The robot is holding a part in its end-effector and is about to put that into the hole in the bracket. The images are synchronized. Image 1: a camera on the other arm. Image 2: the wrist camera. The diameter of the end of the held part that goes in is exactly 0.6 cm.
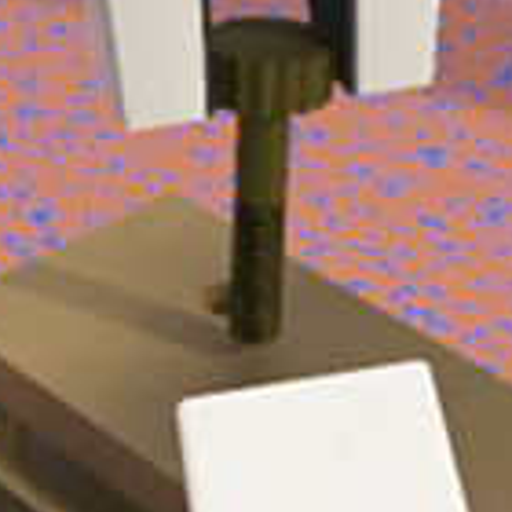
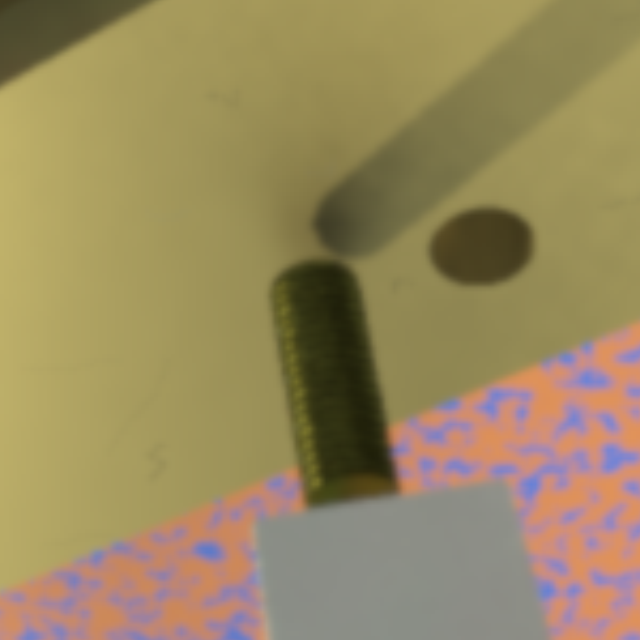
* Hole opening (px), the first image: (226, 298)
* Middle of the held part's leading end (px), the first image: (254, 334)
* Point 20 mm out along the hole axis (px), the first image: (226, 151)
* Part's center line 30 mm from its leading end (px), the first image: (265, 83)
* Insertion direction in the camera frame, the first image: [-0.03, 0.78, 0.63]
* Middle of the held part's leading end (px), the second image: (314, 288)
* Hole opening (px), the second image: (482, 247)
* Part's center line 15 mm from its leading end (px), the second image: (349, 476)
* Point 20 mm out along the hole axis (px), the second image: (511, 490)
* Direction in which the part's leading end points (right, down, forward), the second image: [-0.16, -0.83, 0.53]
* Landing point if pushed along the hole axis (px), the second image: (313, 261)
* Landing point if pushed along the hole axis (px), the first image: (254, 351)
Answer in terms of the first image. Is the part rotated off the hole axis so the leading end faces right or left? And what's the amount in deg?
Left, 1.4 degrees
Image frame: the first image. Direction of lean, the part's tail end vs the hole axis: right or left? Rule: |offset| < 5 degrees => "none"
none
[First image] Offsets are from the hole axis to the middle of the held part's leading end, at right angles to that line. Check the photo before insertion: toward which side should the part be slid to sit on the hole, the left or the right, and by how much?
The left, 3 mm
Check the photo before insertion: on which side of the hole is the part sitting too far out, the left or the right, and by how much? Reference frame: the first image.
The right, 3 mm
